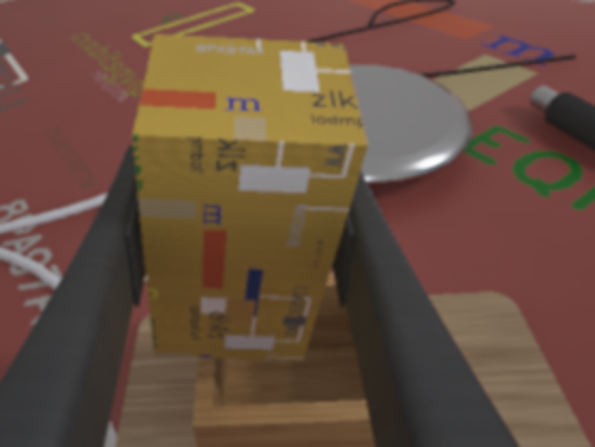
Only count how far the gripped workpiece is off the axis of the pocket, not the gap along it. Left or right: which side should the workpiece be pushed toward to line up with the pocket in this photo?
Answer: right
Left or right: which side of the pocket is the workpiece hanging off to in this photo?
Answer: left
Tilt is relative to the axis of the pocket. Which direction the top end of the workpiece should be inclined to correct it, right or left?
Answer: It should be inclined to the left.
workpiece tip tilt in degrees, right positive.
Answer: -8
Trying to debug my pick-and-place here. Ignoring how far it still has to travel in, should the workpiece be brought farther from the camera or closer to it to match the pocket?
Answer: Closer
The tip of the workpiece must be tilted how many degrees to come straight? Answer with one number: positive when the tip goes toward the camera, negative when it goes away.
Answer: +12°
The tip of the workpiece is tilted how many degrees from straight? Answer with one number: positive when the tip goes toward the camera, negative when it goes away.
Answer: -12°
